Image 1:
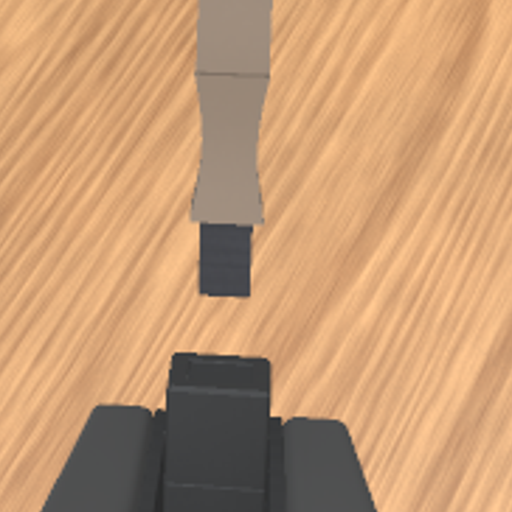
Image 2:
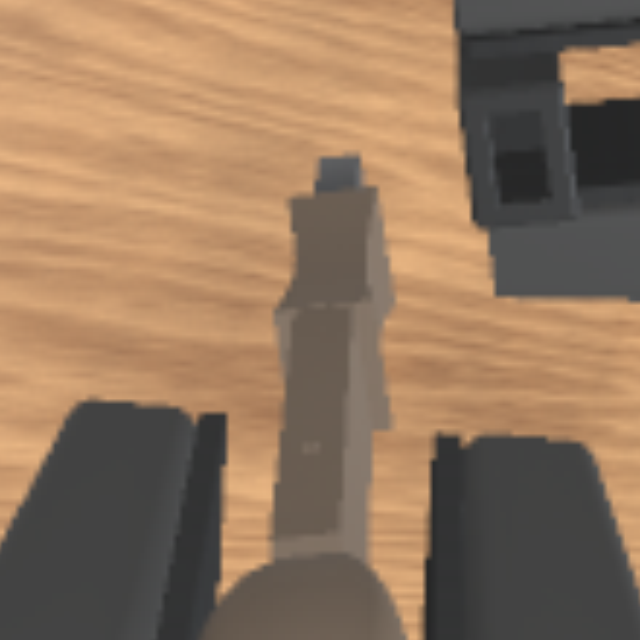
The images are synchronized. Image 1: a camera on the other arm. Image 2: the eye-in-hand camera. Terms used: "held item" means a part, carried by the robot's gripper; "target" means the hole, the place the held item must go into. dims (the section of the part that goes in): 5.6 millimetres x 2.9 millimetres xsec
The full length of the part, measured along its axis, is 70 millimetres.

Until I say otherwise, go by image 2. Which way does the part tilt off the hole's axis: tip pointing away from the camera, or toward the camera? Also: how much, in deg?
0°

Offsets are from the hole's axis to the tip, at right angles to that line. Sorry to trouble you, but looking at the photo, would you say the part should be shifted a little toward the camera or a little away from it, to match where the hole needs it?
toward
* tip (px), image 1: (223, 290)
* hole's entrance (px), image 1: (220, 371)
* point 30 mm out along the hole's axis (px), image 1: (231, 75)
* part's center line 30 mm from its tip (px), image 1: (234, 21)
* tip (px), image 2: (345, 193)
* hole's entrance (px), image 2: (518, 158)
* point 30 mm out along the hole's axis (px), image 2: (536, 370)
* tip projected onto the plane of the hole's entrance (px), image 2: (346, 176)
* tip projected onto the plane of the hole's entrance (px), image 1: (222, 315)
